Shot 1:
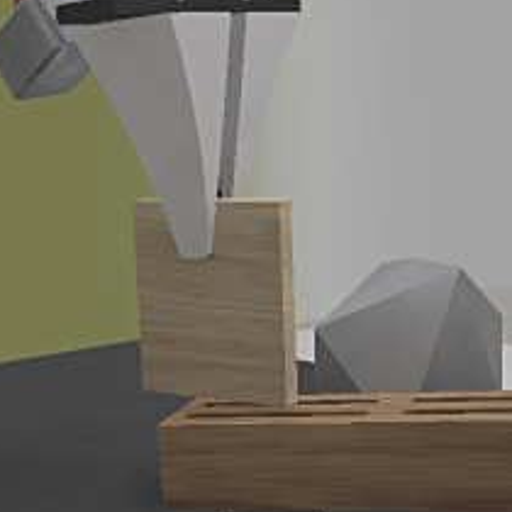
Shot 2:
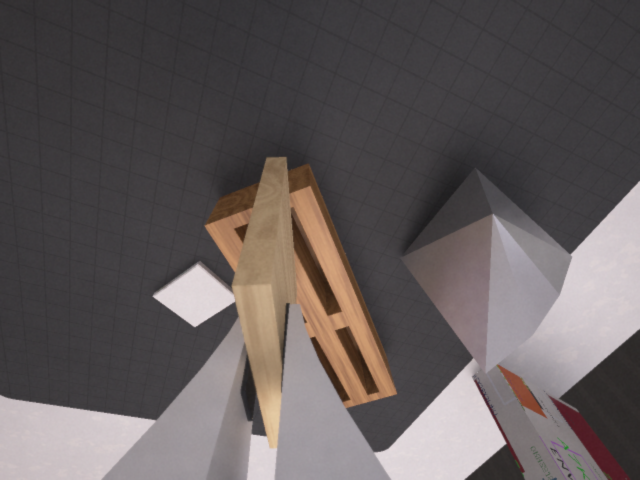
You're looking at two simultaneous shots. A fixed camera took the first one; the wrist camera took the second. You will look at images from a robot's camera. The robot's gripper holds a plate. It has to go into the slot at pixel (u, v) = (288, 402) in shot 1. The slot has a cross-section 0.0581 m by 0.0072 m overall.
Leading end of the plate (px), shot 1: (218, 397)
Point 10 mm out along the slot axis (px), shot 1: (286, 372)
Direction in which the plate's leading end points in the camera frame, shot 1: [0.06, 0.98, 0.21]
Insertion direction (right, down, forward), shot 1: [0.09, 0.98, 0.18]
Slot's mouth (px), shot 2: (312, 267)
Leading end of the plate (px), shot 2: (283, 230)
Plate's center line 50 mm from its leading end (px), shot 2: (274, 333)
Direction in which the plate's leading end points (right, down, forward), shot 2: [-0.06, -0.56, 0.83]
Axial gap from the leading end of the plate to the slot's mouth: 2.9 mm
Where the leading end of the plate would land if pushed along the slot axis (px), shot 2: (284, 226)
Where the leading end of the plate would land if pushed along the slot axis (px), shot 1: (218, 405)
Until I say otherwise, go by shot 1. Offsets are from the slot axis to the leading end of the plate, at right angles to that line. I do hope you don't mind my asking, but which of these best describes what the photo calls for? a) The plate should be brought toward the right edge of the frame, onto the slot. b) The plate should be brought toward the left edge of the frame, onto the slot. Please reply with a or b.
a
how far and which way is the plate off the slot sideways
22.5 mm left
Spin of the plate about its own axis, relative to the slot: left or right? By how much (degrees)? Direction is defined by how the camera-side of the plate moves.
Left, 19.3 degrees
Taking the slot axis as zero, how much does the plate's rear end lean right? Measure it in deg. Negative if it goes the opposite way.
1.9
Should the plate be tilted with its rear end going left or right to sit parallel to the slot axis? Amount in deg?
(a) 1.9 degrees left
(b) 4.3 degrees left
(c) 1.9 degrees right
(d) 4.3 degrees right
a
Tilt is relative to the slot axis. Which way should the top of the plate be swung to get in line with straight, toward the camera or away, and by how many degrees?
Away from the camera, 1.6°
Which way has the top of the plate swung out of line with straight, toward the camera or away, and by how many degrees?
Toward the camera, 1.6°
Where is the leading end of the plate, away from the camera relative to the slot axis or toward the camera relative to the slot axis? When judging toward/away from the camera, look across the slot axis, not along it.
Away
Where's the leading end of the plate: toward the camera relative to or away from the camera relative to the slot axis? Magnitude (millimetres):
Away, 3.2 mm
